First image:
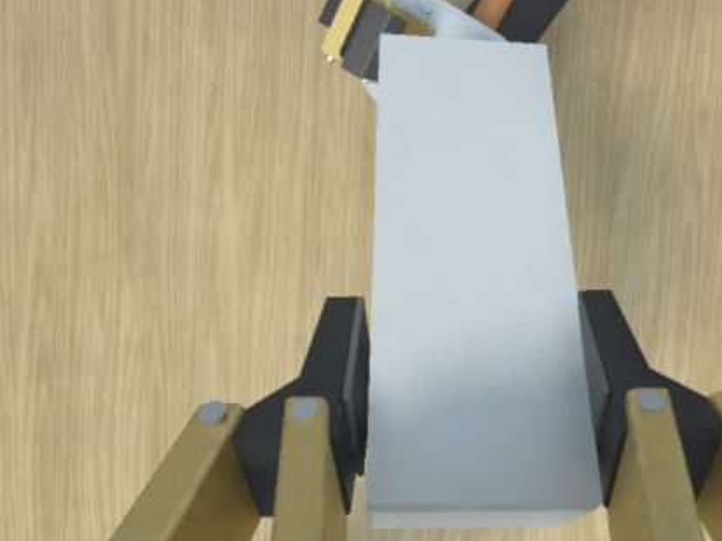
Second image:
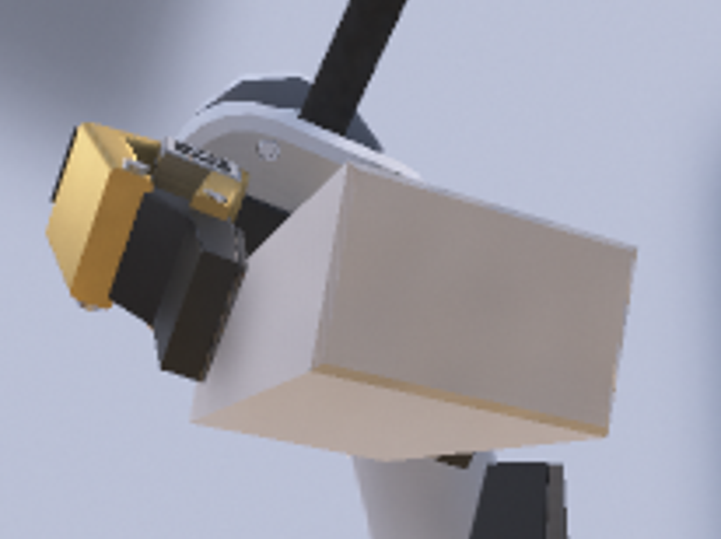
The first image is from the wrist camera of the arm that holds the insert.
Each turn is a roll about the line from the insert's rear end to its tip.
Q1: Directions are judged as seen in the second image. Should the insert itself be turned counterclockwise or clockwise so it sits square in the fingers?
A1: Clockwise
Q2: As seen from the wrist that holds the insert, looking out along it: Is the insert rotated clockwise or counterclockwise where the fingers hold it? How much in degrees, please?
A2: 7 deg clockwise
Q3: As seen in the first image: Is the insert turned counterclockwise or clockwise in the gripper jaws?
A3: Clockwise
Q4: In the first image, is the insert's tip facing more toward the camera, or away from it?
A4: Away
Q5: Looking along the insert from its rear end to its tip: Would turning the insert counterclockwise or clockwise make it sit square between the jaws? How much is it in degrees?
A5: 7 deg counterclockwise
